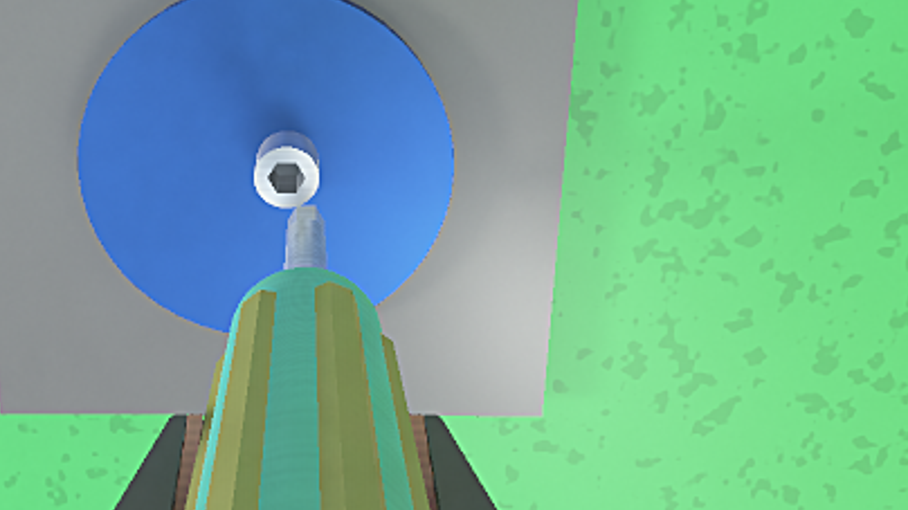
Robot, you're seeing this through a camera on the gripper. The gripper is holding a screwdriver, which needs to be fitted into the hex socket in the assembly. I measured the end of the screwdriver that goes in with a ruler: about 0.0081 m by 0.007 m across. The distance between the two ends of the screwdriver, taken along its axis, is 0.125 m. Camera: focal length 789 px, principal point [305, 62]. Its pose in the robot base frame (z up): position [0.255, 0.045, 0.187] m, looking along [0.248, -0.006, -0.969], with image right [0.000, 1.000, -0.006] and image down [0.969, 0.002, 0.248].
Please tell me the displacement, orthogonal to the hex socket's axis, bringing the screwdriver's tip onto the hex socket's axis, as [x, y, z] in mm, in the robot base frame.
[-9.8, -4.3, 0.0]

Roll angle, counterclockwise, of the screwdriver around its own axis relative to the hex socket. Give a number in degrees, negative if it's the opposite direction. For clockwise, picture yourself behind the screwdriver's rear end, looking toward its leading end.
0

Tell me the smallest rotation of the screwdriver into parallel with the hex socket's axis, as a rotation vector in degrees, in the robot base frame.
[0, 6, 0]

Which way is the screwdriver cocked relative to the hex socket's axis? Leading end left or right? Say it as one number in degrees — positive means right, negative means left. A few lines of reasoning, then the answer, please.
Leading end at [305, 220]
50 mm back along its center line: [306, 329]
If it were straight, that would be at [304, 358]
The difference has a component of 0.4 px right
At about 6.29 px/mm, that's 0.4 / 6.29 = 0.1 mm
Its rear end leans asin(0.1 / 50) = 0° that way
Final answer: 0

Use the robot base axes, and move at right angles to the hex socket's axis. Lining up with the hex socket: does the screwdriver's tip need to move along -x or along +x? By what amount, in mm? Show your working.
Move right ≈ -4.7 mm, along [0.04, 1.00, 0.00]
Move farther from the camera ≈ -9.6 mm, along [1.00, -0.04, 0.00]
x: -4.7 × 0.04 + -9.6 × 1.0 = -9.8 mm
Final answer: 9.8 mm -x

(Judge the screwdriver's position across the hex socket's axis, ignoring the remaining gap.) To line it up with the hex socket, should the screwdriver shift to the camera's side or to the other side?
the camera's side

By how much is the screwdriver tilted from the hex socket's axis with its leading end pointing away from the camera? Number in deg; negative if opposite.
6

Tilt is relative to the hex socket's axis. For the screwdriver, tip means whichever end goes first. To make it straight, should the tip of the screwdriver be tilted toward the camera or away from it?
The tip should be tilted 6° toward the camera.

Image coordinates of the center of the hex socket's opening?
[286, 177]

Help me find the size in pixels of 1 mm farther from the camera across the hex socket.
4.3

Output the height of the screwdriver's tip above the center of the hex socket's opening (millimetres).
0.5

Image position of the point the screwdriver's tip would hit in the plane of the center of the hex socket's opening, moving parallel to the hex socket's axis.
[306, 219]
